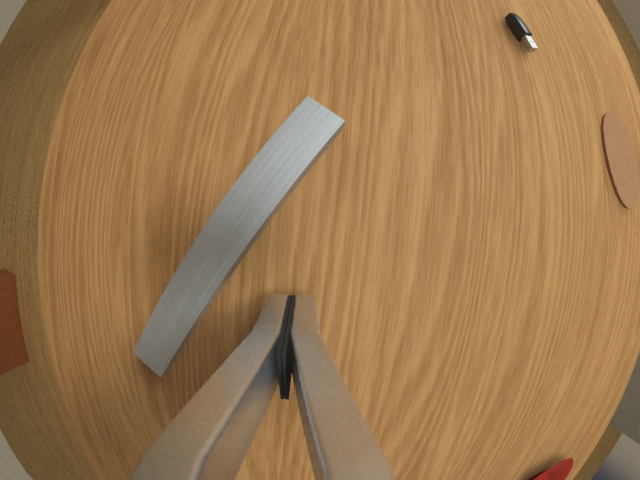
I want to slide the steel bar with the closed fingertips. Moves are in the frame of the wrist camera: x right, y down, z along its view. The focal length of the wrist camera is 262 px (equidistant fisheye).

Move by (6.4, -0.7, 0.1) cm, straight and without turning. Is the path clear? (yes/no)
yes

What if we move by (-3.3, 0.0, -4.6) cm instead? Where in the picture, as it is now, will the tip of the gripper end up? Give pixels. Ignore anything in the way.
(174, 348)

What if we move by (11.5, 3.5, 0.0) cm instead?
(499, 360)
